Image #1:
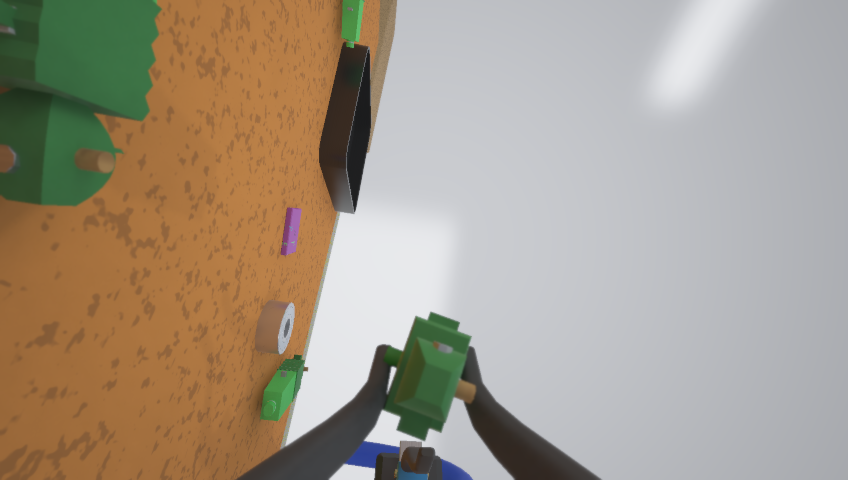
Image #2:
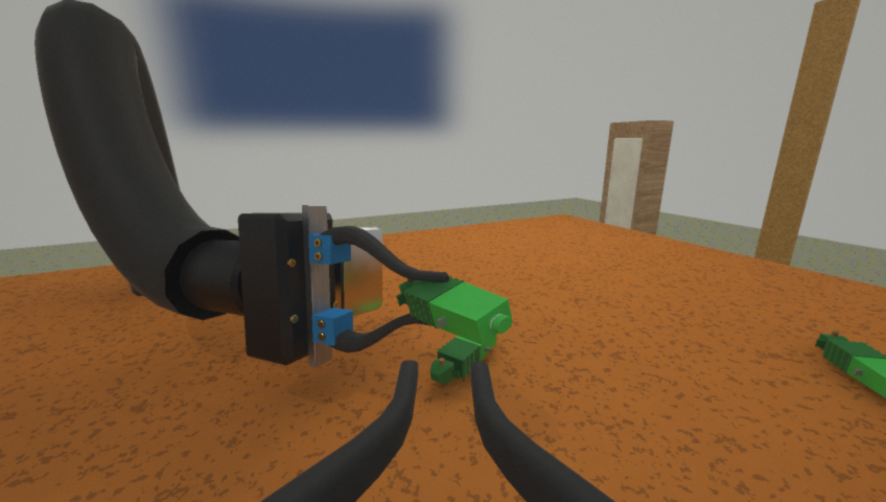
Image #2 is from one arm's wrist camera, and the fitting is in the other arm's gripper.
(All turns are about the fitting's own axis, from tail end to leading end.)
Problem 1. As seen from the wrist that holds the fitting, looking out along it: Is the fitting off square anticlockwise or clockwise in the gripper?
Clockwise

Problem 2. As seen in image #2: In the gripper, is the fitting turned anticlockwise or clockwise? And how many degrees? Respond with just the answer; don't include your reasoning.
Anticlockwise, 19°

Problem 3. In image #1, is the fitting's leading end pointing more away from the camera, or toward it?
Away

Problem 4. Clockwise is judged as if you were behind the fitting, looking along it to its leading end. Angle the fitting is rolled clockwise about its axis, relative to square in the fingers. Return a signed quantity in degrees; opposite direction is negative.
19
